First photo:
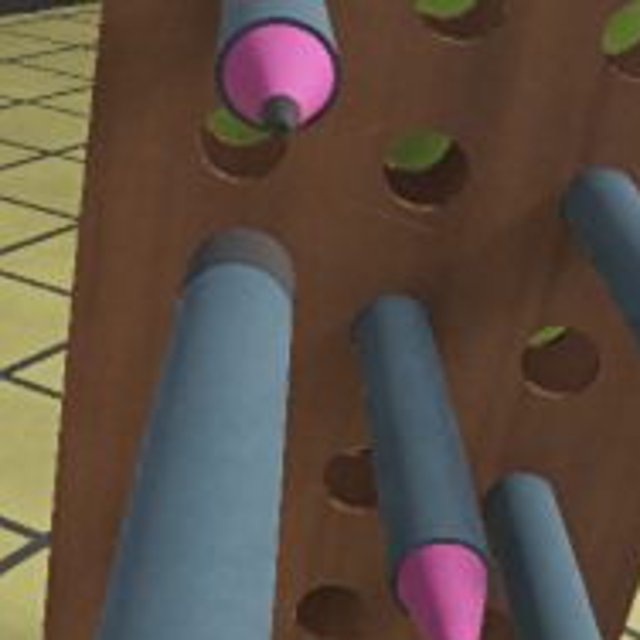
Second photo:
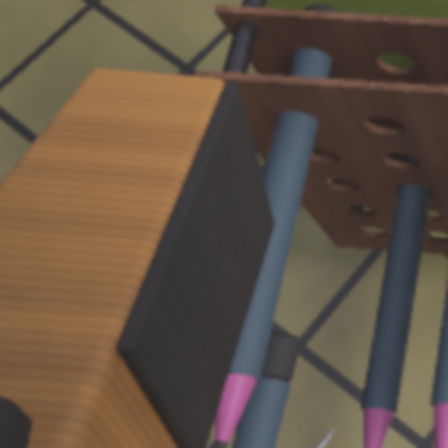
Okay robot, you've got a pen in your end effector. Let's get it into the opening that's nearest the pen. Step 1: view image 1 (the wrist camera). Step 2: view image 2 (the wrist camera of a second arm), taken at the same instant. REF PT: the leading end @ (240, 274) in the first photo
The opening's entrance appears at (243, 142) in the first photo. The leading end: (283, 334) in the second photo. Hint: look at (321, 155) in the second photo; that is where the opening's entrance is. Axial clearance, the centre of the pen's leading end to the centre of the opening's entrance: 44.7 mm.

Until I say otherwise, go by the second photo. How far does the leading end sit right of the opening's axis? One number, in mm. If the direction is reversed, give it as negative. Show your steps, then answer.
Leading end at (283, 334), opening at (321, 155)
Gap along the axis ≈ 44.7 mm
Pushed straight in, it lands at (322, 155)
Its miss has a component of 0.5 px right
Scale that way ≈ 4.15 px/mm
Offset = 0.5 / 4.15 = 0.1 mm
Final answer: 0.1

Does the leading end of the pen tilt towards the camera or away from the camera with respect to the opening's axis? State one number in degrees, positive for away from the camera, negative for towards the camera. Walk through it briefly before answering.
If it were straight, the pen would be seen about 80° from end-on
It's seen about 81° from end-on
Its rear end leans 81 - 80 = 1° away from the camera, so its leading end points towards the camera
Final answer: -1
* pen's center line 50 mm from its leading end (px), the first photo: (194, 569)
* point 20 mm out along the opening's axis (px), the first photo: (242, 192)
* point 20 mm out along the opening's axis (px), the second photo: (305, 231)
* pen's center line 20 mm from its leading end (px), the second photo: (258, 426)
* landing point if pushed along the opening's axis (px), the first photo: (244, 143)

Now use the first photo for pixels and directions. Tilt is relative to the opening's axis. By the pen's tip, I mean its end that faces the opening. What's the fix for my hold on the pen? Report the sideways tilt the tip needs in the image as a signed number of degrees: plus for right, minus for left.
-2°
